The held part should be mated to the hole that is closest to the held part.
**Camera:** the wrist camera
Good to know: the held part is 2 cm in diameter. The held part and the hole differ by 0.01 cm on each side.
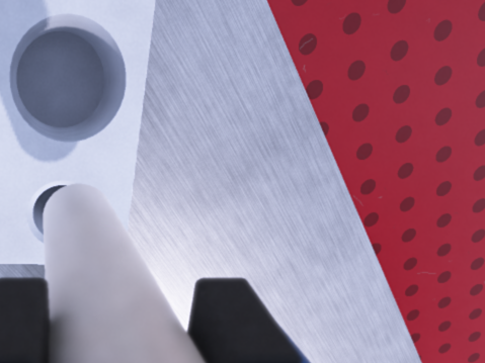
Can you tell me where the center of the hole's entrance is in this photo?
(62, 215)
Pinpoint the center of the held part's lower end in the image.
(77, 217)
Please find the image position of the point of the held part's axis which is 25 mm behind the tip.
(88, 253)
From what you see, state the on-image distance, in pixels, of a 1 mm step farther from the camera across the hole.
2.8
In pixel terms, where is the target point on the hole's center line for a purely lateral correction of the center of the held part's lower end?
(66, 237)
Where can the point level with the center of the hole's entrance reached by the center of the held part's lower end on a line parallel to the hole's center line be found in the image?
(72, 198)
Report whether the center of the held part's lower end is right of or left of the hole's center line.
Right
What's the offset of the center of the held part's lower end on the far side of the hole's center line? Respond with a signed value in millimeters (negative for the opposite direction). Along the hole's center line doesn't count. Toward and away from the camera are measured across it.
-5.1
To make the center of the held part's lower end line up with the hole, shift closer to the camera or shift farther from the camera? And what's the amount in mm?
5.1 mm farther
